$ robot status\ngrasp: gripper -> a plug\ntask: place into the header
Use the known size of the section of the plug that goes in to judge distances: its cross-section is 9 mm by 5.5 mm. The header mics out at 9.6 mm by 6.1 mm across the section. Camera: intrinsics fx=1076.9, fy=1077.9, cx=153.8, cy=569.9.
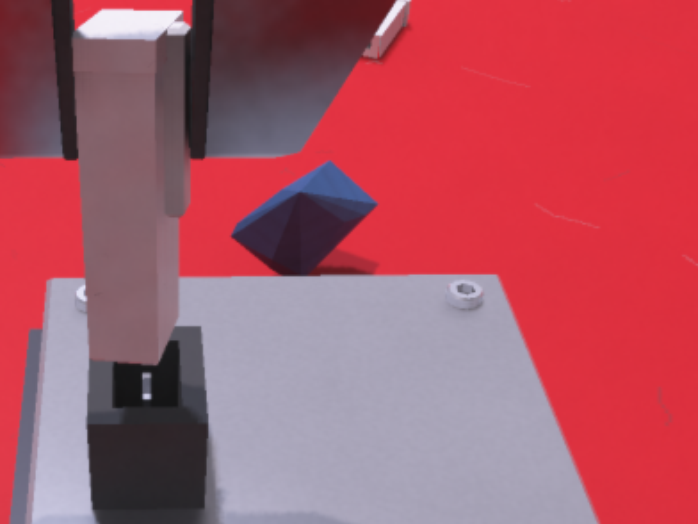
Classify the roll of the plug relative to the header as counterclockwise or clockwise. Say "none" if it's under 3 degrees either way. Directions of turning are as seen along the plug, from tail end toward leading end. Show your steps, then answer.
Across its leading end, its midline runs from x=102, y=338 to x=168, y=342
Matched to the header, that would run from x=101, y=341 to x=169, y=339
So it's rolled about 12° clockwise
Final answer: clockwise
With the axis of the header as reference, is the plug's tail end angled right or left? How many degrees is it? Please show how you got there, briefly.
Leading end at x=135, y=340
20 mm back along its center line: x=128, y=75
If it were straight, that would be at x=131, y=95
The difference has a component of 3.1 px left
At about 14.52 px/mm, that's 3.1 / 14.52 = 0.2 mm
Its tail end leans asin(0.2 / 20) = 1° that way, so its leading end points right
Final answer: left, 1 degree
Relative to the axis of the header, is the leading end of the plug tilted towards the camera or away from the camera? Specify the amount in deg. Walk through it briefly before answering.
Leading end at x=135, y=340
20 mm back along its center line: x=128, y=75
If it were straight, that would be at x=131, y=95
The difference has a component of 26.3 px away from the camera
At about 6.45 px/mm, that's 26.3 / 6.45 = 4.1 mm
Its tail end leans asin(4.1 / 20) = 12° that way, so its leading end points towards the camera
Final answer: towards, 12 degrees
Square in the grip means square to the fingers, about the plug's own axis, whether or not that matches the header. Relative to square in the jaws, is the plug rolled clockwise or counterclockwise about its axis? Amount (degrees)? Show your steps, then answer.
Across its leading end, its midline runs from x=102, y=338 to x=168, y=342
Square in the fingers, that would run from x=101, y=341 to x=169, y=339
So it's rolled about 12° clockwise
Final answer: clockwise, 12 degrees
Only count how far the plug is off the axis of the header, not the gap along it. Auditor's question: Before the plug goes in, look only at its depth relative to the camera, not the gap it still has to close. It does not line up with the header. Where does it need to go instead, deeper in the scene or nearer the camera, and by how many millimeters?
Deeper in the scene, 5.3 mm
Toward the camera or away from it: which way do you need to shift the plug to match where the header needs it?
Away
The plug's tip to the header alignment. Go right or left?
right
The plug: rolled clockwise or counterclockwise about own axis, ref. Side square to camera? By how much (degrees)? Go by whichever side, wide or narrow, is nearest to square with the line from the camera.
clockwise, 13 degrees
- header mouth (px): x=146, y=372
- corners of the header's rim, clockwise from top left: x=112, y=340, x=178, y=340, x=182, y=407, x=112, y=407
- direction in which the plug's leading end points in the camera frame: [0.01, 0.80, 0.59]
